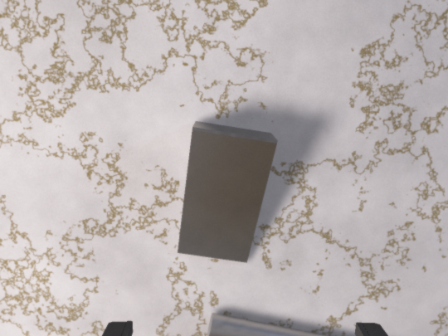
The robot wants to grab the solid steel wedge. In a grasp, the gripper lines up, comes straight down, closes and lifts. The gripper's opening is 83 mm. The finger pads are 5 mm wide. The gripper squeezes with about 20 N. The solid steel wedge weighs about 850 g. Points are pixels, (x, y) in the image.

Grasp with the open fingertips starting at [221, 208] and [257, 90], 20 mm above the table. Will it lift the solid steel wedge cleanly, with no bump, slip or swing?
No.
